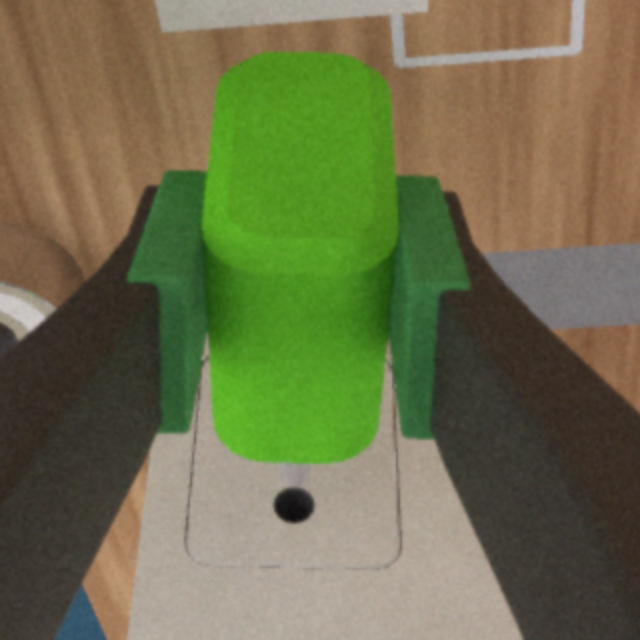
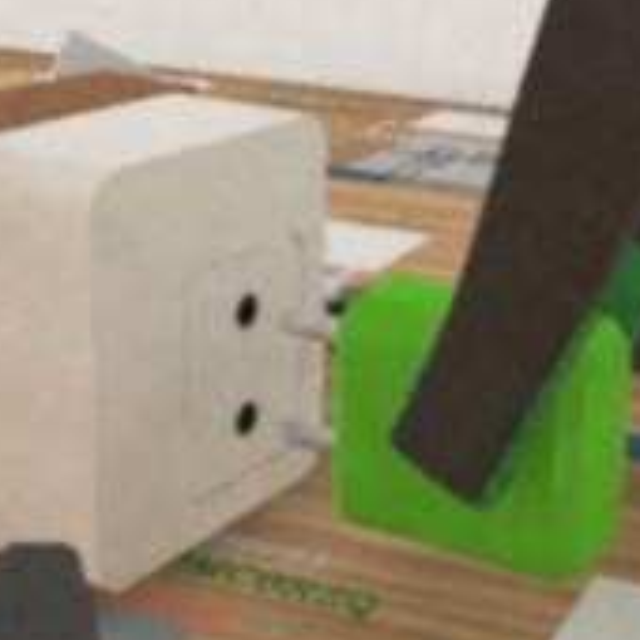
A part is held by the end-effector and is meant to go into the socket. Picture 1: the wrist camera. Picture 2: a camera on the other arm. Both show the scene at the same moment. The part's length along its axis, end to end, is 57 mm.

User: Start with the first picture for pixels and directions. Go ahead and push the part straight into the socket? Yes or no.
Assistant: Yes. It's lined up and straight, so push it straight in.
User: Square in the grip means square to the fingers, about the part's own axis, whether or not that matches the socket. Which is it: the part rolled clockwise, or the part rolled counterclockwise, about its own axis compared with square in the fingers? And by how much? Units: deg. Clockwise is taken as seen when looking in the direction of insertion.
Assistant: 0°
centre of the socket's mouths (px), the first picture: (295, 451)
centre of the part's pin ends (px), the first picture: (295, 421)
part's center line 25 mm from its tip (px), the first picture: (298, 312)
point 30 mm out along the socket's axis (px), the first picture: (298, 325)
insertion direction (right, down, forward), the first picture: [-0.02, 0.74, 0.68]
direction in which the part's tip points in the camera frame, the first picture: [-0.02, 0.74, 0.68]
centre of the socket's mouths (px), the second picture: (247, 365)
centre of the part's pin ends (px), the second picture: (285, 375)
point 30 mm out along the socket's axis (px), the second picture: (401, 404)
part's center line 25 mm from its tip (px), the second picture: (416, 408)
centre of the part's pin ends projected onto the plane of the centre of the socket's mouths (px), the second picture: (247, 365)
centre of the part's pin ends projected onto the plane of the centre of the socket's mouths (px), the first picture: (295, 451)
